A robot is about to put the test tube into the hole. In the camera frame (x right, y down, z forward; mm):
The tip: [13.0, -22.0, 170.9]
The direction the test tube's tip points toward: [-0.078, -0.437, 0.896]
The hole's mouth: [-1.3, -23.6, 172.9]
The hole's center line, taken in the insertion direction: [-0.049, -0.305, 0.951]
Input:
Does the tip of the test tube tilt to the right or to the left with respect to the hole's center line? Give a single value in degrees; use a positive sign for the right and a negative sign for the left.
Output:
-2
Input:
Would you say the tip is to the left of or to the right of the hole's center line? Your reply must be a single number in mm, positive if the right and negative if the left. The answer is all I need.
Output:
14.2
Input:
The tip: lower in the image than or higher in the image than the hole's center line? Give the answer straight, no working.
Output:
lower
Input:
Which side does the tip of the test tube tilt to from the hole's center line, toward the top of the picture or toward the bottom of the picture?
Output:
up
